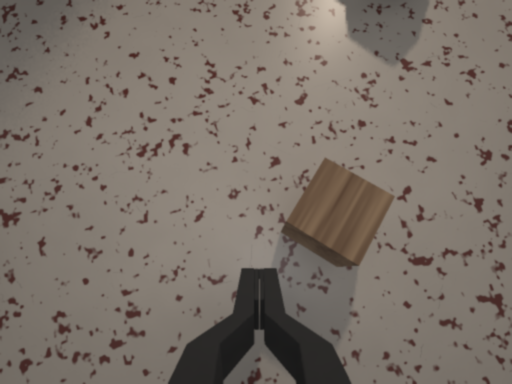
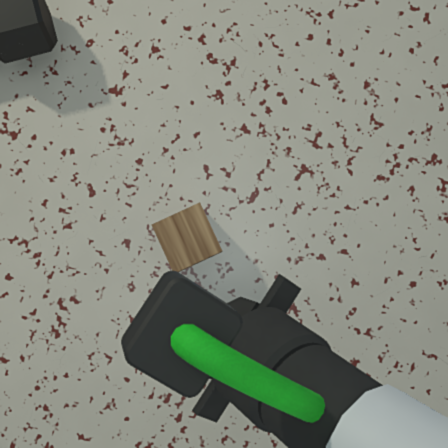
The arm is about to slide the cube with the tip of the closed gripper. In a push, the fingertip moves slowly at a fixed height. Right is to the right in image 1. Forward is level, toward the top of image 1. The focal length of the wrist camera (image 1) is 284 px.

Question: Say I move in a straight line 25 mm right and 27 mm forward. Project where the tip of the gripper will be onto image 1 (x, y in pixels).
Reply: (310, 224)

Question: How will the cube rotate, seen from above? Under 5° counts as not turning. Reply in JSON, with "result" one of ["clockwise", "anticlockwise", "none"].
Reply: {"result": "clockwise"}
